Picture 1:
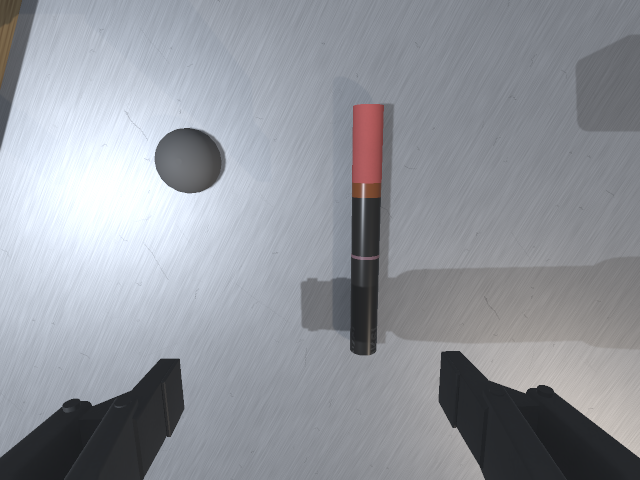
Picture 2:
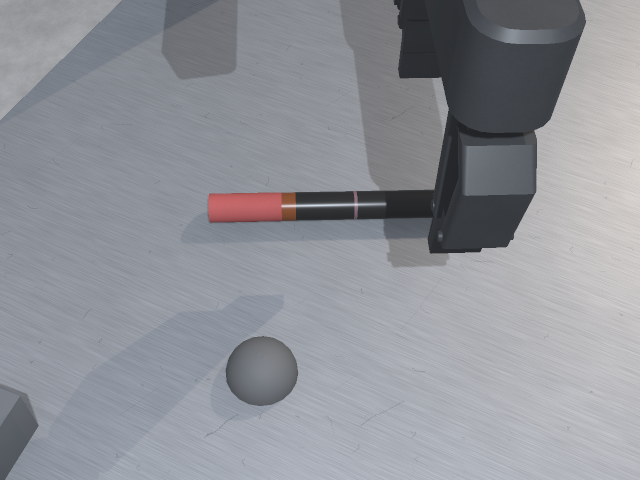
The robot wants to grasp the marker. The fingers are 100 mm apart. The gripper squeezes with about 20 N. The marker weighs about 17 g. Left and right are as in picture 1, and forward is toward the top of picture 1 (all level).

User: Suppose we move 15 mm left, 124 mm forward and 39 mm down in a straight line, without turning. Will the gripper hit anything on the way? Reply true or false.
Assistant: false
